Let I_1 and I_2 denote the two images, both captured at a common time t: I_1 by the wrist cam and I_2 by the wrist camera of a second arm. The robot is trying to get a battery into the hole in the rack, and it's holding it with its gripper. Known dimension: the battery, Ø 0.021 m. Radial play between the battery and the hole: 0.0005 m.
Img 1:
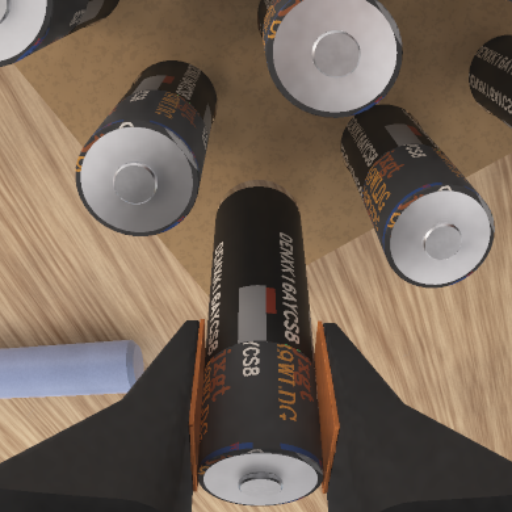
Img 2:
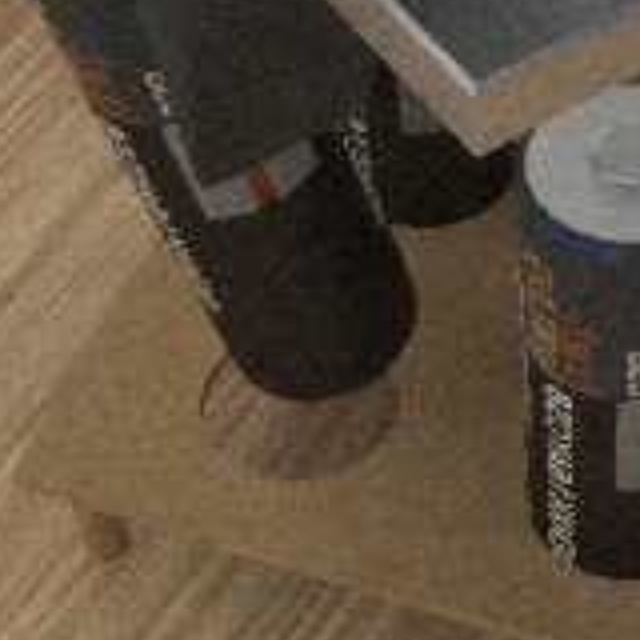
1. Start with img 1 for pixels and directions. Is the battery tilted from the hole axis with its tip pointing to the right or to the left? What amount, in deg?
right, 1°

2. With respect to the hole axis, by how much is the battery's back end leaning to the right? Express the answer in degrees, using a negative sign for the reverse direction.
-1

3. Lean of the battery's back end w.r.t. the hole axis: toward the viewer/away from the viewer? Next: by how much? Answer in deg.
away, 11°

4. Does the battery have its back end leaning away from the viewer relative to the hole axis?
yes

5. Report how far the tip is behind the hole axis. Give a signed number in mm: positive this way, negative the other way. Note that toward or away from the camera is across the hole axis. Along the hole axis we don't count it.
-4.3
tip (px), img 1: (258, 220)
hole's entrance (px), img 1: (258, 218)
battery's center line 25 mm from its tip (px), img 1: (259, 291)
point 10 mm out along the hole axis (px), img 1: (258, 235)
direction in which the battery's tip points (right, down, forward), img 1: [0.01, -0.72, 0.69]
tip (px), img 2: (323, 318)
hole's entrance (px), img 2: (300, 398)
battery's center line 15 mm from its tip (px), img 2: (284, 240)
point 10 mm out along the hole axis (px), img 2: (290, 342)
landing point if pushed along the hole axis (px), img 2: (332, 378)
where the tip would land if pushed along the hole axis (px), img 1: (257, 203)
